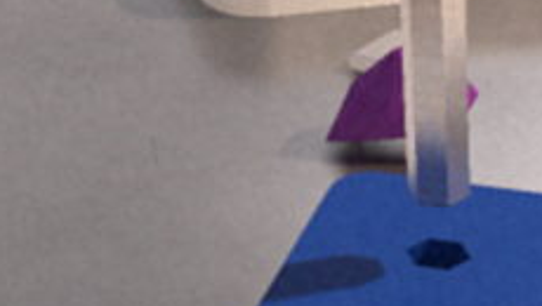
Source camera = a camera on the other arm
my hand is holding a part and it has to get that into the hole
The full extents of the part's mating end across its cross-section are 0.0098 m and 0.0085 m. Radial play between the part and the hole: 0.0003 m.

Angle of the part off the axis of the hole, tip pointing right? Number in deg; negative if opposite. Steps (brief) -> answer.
Tip at [439, 195]
30 mm back along its center line: [433, 20]
If it were straight, that would be at [442, 20]
The difference has a component of 8.8 px left
At about 6.76 px/mm, that's 8.8 / 6.76 = 1.3 mm
Its top leans asin(1.3 / 30) = 2° that way, so its tip points right
Answer: 2
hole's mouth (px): [438, 254]
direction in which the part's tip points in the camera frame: [0.11, 0.90, 0.42]
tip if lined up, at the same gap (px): [439, 194]
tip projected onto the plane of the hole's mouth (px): [438, 255]
